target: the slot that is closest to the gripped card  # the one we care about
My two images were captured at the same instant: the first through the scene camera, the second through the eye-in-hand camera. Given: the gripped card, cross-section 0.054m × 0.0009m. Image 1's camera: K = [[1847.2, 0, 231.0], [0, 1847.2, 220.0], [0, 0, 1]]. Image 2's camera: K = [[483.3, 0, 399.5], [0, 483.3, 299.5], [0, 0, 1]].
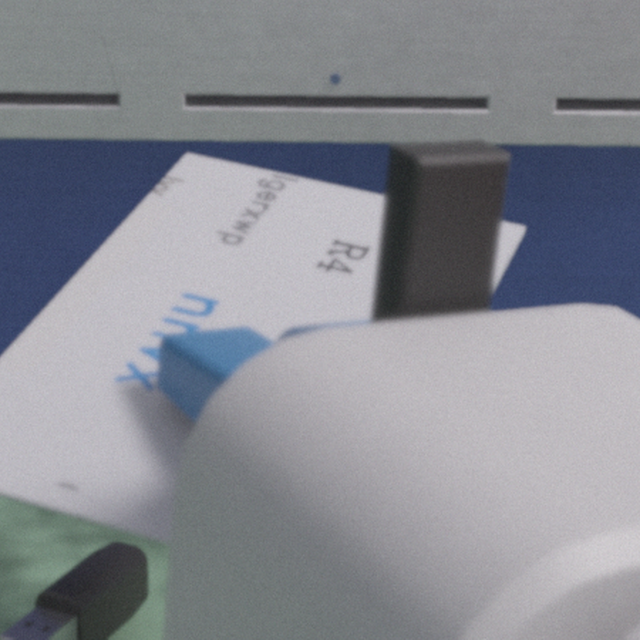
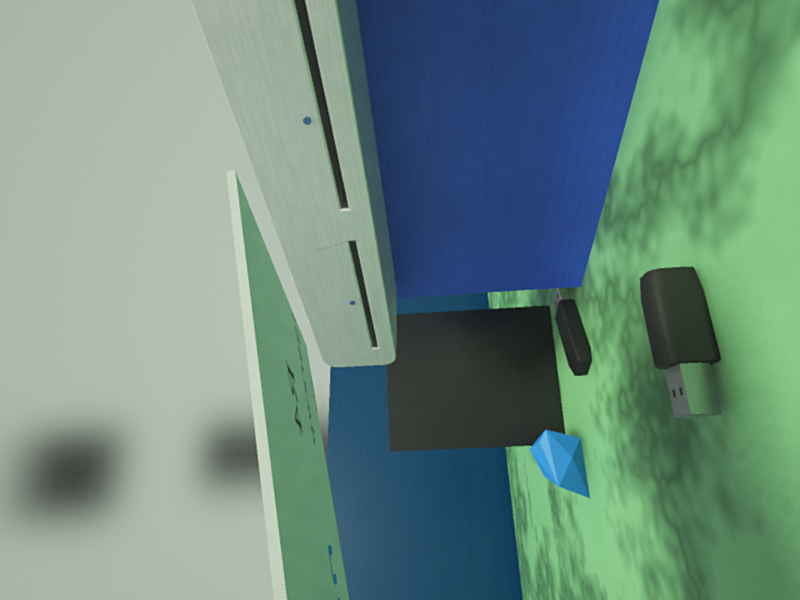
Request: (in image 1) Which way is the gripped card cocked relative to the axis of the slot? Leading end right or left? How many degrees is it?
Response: right, 18 degrees
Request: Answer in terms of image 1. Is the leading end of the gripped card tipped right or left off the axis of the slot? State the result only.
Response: right
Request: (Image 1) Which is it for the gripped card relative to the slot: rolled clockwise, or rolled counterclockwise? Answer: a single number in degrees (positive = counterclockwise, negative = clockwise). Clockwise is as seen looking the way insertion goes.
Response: -5
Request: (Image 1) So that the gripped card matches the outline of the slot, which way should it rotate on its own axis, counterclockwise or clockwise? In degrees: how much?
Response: counterclockwise, 5 degrees
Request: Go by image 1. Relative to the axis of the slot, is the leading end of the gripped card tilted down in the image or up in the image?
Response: up
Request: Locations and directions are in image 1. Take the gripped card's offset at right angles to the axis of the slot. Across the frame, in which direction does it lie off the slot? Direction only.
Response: right
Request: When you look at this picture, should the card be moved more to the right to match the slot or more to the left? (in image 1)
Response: left
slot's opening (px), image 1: (335, 102)
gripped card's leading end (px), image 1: (351, 190)
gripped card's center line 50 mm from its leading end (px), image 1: (228, 362)
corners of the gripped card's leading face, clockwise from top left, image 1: (195, 154), (516, 223), (515, 229), (195, 159)
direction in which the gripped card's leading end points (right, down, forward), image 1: [0.37, -0.46, 0.81]
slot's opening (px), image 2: (325, 118)
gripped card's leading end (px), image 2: (279, 285)
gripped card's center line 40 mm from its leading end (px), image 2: (322, 570)
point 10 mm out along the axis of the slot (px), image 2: (320, 140)
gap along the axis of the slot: 60.0 mm
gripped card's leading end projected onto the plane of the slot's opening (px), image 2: (321, 103)
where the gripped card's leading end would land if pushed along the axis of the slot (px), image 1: (356, 102)
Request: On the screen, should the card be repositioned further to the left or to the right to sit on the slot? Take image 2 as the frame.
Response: It should be repositioned further to the right.
